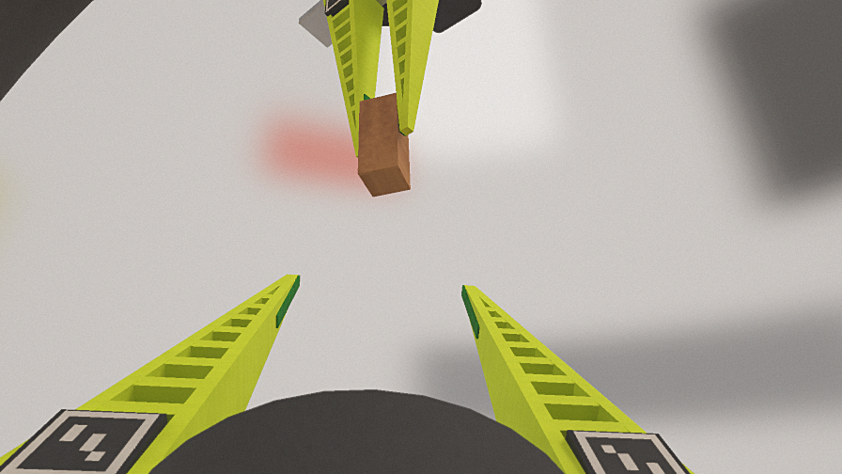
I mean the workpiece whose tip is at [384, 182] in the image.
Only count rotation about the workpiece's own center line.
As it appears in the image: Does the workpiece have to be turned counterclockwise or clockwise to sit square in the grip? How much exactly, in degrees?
22.3° counterclockwise
